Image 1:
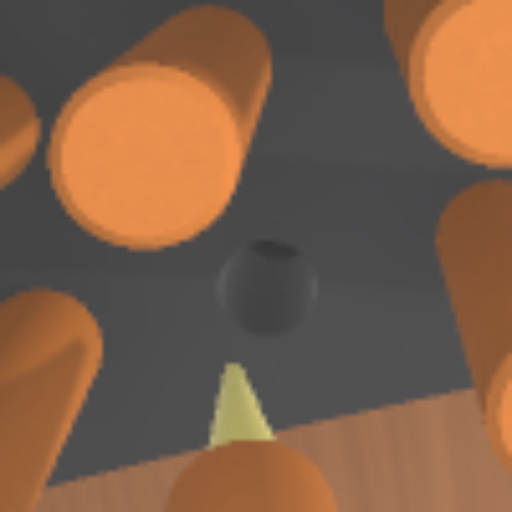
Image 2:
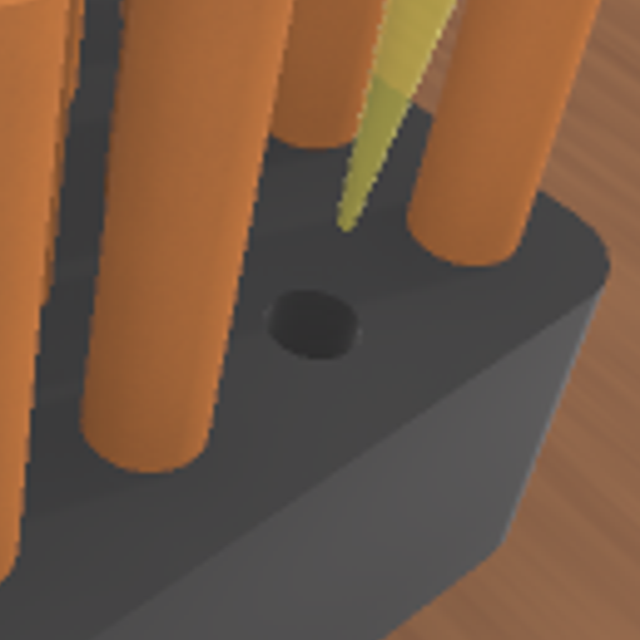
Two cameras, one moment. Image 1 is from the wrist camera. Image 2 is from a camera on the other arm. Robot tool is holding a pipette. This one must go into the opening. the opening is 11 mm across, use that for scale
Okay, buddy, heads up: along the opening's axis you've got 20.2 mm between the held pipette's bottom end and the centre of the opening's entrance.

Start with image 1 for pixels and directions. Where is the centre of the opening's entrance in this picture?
(267, 288)

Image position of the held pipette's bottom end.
(233, 370)

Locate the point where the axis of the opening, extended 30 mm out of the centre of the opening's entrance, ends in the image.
(256, 354)

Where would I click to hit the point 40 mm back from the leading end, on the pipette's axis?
(247, 497)

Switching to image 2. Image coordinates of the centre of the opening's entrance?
(313, 324)

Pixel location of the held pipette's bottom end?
(344, 224)

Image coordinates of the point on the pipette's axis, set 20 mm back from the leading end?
(395, 71)

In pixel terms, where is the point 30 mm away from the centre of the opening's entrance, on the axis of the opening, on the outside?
(361, 122)

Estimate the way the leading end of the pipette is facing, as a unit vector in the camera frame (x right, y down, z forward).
[-0.16, 0.75, 0.65]

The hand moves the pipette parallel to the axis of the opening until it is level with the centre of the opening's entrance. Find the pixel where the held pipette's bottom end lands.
(312, 356)

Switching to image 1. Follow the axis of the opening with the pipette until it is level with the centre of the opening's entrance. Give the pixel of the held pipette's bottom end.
(242, 325)

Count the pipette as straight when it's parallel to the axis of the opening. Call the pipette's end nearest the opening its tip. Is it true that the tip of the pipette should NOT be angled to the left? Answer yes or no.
yes

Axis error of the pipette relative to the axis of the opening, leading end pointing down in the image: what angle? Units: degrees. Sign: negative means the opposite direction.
-0.4

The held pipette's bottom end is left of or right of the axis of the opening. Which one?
left

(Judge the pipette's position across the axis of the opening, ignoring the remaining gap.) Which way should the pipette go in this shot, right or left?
It should go right.

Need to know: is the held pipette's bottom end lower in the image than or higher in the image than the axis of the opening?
lower

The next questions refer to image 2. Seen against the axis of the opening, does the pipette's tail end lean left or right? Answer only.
right
